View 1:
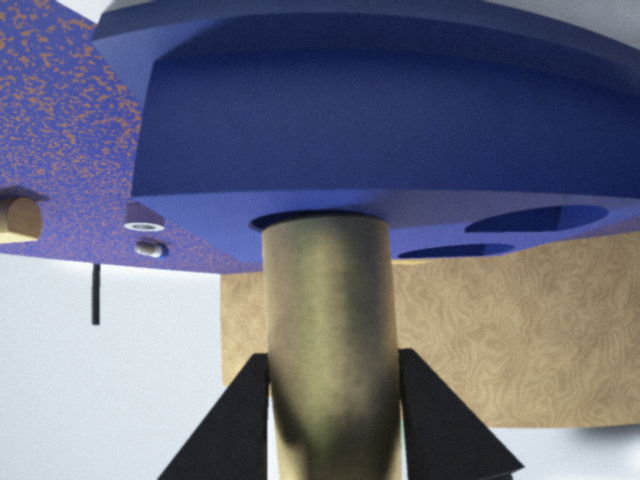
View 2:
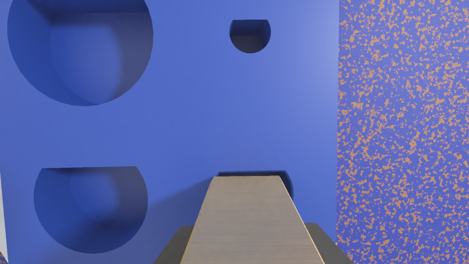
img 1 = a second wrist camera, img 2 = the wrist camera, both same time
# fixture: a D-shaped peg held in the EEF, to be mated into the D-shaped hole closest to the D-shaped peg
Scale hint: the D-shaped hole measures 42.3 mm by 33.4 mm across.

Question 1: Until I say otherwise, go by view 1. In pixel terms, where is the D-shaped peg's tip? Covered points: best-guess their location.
(324, 228)

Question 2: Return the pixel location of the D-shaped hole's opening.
(315, 225)

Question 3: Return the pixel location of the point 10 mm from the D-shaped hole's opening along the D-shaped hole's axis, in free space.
(316, 256)

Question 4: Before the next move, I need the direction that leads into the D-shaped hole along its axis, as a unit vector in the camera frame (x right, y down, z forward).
[-0.02, -0.99, 0.16]

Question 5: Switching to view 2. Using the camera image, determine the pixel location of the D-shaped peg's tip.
(246, 197)

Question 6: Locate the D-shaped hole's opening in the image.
(252, 195)

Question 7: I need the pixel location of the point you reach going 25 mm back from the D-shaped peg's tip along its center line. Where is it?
(247, 215)

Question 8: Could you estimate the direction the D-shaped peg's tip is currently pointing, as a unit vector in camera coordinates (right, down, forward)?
[0.01, -0.10, 0.99]

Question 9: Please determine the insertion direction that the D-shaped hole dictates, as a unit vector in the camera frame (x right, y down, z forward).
[-0.03, -0.09, 1.00]

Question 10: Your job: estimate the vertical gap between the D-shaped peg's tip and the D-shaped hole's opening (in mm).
1.0

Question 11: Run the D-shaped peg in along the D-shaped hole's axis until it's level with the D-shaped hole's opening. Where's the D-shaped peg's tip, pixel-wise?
(246, 196)

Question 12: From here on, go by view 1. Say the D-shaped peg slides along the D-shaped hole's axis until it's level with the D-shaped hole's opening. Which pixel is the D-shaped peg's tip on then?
(324, 225)

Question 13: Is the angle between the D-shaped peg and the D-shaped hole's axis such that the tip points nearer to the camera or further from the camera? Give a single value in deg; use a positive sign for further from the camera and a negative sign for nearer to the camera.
1

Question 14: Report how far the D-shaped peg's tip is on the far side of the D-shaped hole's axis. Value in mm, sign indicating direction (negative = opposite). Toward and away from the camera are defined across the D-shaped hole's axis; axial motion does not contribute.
-0.6

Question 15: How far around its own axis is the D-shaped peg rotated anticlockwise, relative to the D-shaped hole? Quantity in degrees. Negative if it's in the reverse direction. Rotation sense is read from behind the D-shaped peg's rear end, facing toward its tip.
0

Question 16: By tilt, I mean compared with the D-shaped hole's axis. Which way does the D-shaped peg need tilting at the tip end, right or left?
Right

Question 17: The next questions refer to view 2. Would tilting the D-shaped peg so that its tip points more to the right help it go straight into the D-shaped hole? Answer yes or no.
no

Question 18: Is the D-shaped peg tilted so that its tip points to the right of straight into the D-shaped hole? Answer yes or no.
yes
